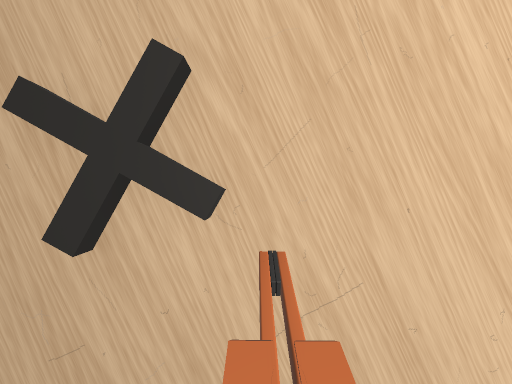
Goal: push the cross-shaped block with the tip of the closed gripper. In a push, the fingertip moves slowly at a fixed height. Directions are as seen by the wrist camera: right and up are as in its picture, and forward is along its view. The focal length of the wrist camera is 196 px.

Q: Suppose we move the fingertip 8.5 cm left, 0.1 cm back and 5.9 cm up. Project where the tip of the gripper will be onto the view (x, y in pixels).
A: [131, 158]

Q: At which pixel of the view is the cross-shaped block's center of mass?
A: [120, 150]

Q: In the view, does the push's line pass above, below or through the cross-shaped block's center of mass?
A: Through it

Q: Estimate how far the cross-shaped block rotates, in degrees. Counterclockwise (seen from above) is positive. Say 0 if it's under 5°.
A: 0

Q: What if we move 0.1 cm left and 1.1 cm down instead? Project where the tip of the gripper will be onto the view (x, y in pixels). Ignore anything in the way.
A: [269, 274]
